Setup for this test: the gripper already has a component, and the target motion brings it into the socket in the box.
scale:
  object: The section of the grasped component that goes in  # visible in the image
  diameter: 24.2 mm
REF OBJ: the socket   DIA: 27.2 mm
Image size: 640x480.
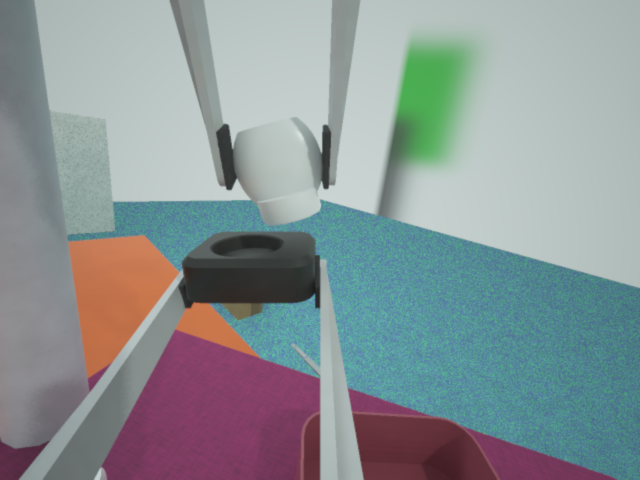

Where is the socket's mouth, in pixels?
(248, 244)
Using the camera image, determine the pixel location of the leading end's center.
(292, 215)
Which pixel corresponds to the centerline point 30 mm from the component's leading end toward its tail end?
(271, 139)
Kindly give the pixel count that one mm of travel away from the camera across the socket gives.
0.8
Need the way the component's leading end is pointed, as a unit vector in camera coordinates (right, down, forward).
[0.24, 0.92, 0.32]
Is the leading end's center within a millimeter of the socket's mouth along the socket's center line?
no
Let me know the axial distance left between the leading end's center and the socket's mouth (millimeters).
10 mm
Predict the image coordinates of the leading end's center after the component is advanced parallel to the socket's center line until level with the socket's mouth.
(293, 239)
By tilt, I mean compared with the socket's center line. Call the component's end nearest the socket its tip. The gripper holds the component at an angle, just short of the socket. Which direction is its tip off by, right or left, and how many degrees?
Right, 13.9 degrees
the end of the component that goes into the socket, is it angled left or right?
right
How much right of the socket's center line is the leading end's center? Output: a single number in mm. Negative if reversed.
18
